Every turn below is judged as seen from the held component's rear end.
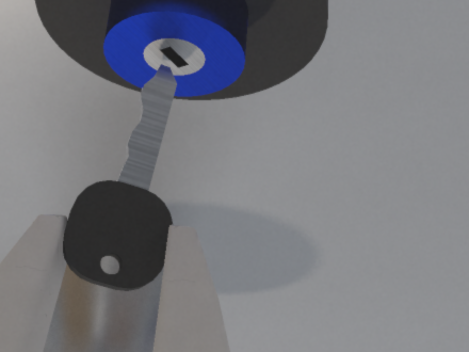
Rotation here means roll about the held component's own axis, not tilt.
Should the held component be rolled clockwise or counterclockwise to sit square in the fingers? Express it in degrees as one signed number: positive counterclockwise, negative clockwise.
+14

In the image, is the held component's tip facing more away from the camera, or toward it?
Away

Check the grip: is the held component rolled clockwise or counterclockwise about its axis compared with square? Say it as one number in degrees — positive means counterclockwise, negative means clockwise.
-14
